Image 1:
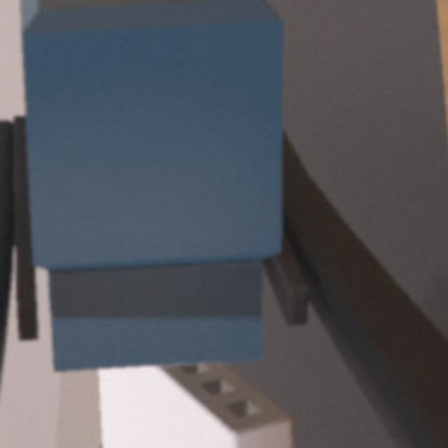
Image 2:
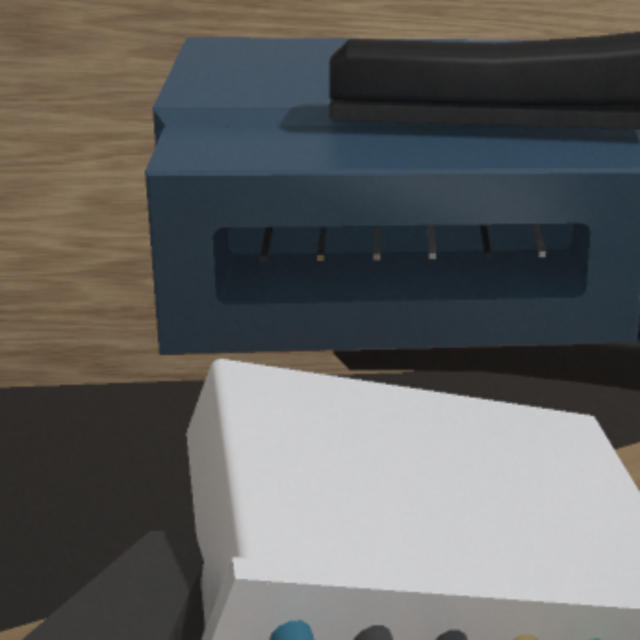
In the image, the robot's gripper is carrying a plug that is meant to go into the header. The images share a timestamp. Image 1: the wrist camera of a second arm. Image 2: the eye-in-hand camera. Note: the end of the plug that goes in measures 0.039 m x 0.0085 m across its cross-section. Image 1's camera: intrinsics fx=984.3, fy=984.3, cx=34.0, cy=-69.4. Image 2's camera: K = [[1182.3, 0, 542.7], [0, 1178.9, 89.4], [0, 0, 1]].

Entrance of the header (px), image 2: (405, 263)
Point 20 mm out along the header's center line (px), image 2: (408, 372)
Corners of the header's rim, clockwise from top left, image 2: (212, 227), (591, 223), (585, 297), (216, 305)
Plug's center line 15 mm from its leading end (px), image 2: (443, 534)
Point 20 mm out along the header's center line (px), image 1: (132, 371)
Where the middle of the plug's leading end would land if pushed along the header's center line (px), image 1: (179, 233)
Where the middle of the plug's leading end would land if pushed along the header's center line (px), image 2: (401, 318)
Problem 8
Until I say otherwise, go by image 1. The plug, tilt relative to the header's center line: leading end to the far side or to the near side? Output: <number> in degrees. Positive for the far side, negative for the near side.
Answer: 12
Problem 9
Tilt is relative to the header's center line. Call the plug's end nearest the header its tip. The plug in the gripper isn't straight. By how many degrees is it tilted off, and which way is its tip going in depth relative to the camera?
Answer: 12°, tip away from the camera
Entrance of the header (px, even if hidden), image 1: (128, 237)
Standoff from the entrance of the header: 1.87 cm
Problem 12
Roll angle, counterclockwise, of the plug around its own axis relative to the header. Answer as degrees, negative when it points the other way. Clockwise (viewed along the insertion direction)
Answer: -20
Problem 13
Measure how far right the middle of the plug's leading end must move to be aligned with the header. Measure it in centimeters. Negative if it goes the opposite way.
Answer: -0.67
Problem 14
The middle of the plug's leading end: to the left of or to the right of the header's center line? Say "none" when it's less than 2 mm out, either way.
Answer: Right
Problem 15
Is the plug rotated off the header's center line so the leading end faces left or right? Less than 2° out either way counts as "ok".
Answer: ok
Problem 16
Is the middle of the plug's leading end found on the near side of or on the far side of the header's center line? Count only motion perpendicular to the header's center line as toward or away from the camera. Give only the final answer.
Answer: Far side
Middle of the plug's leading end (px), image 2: (403, 425)
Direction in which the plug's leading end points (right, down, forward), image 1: [-0.05, -1.00, -0.02]
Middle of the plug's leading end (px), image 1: (181, 358)
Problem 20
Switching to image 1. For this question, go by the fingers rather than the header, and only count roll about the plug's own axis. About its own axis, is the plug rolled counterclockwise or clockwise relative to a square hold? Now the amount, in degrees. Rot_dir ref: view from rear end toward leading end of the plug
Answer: 19° clockwise
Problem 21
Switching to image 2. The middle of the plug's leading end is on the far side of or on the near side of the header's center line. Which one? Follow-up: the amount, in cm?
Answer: 0.68 cm to the far side
